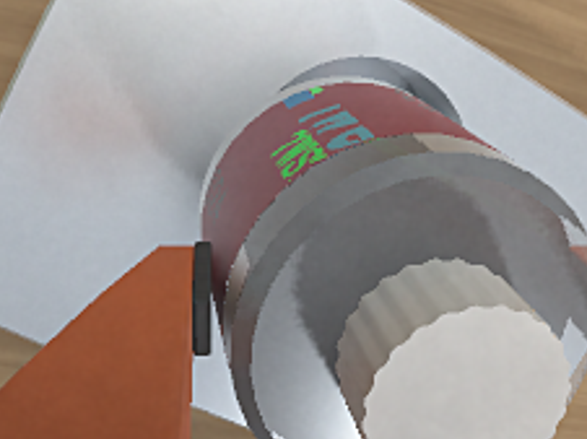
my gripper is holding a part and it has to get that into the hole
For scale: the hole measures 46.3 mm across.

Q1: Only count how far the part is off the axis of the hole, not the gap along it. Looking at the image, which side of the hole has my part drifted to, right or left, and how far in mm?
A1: Left, 11 mm
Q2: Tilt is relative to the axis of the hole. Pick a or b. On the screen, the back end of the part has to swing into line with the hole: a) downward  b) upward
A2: b
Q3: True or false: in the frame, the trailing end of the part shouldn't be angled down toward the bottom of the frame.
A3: True
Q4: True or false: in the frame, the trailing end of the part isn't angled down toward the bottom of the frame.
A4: False
